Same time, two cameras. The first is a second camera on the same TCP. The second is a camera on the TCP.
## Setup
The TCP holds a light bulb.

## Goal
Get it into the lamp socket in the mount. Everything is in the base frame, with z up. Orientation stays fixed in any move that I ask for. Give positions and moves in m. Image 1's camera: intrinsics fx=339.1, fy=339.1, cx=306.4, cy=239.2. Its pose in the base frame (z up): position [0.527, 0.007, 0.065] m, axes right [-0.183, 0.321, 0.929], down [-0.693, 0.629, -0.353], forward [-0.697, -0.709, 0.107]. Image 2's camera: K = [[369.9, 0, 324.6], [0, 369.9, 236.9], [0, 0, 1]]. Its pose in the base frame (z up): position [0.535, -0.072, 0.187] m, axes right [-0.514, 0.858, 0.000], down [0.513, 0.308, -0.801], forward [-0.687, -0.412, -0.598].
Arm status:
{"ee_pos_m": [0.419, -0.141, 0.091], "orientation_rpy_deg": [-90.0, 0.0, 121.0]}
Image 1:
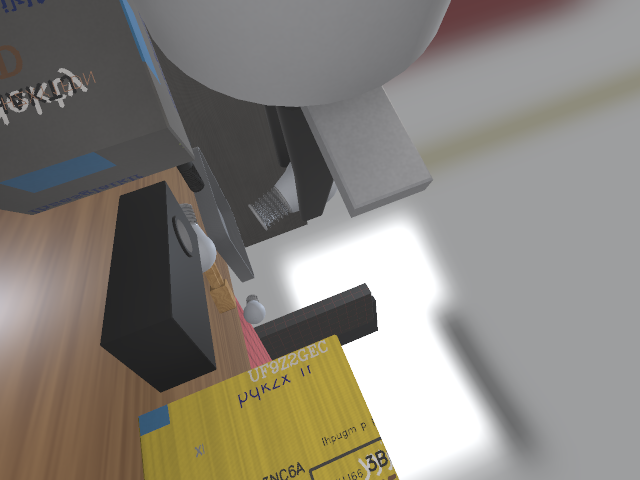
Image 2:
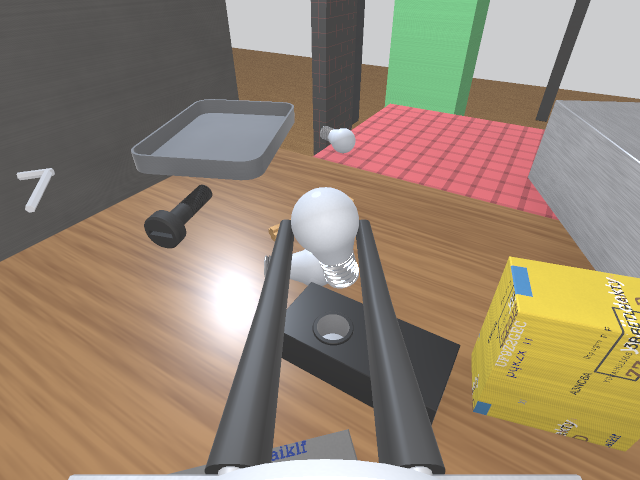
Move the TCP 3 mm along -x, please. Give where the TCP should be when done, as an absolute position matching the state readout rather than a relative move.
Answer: [0.416, -0.141, 0.091]

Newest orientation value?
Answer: [-90.0, 0.0, 121.0]
